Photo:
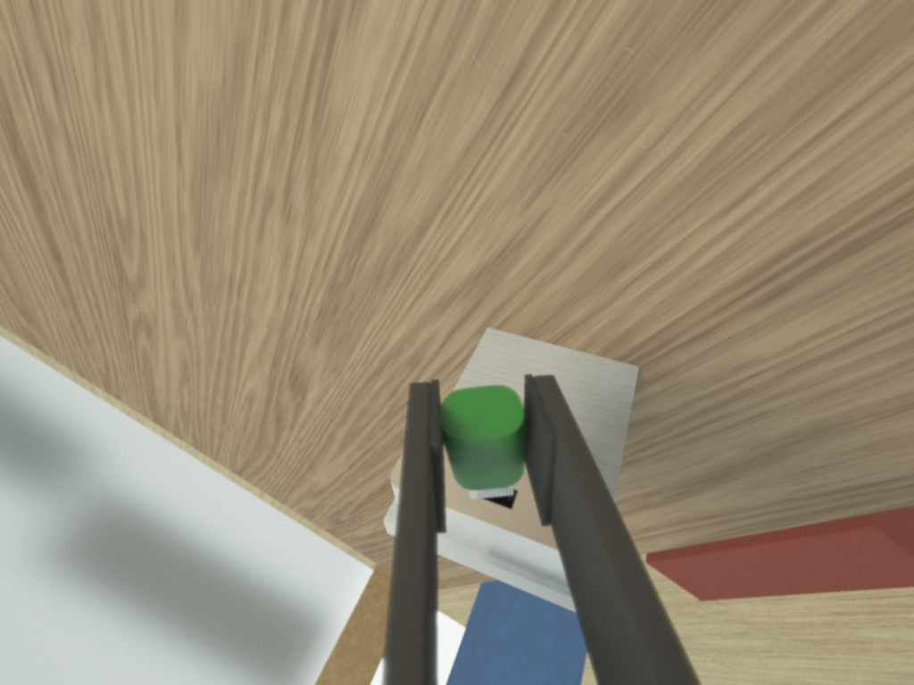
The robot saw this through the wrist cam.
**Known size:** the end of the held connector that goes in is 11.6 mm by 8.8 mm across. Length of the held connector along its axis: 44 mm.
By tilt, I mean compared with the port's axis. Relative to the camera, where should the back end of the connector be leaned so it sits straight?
Away from the camera

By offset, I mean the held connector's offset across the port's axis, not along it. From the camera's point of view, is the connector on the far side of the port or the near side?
The near side

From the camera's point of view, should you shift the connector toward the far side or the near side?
The far side

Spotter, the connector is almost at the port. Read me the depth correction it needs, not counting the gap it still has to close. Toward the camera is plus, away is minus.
-9 mm

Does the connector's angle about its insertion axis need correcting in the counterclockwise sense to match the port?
No.

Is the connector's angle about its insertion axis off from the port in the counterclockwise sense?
Yes.

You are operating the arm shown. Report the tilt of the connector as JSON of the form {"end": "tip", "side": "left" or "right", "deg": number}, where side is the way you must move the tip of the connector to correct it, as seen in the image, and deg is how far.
{"end": "tip", "side": "left", "deg": 3.1}

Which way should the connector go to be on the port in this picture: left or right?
right

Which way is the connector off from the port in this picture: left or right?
left
